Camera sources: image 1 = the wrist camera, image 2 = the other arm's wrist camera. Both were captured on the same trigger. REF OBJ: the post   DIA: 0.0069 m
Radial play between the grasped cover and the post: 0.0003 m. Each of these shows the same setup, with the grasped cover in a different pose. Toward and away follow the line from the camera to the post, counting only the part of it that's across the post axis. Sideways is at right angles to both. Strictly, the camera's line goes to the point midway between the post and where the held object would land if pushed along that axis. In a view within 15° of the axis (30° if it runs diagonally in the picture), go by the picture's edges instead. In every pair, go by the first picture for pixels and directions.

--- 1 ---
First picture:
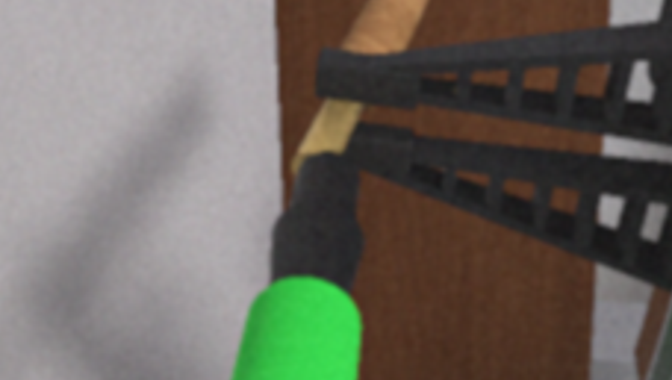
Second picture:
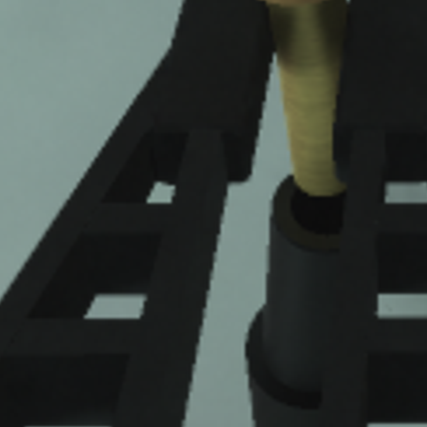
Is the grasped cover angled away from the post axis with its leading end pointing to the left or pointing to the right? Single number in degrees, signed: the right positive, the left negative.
-7.2
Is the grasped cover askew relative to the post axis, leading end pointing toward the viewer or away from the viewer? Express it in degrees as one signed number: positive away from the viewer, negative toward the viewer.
9.0
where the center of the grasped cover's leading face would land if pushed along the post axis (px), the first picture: x=330, y=175

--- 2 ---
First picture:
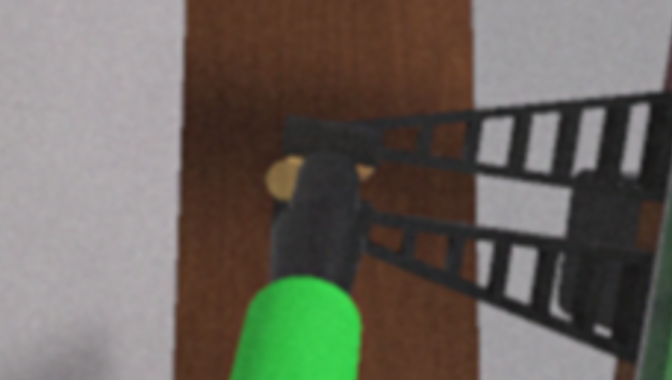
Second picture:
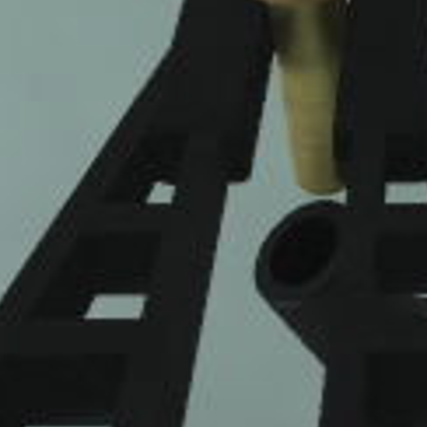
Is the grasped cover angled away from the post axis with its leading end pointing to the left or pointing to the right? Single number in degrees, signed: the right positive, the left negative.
-1.7
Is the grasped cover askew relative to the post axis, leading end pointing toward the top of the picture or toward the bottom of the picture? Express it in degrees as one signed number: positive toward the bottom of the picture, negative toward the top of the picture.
-24.2
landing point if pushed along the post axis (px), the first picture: x=330, y=178
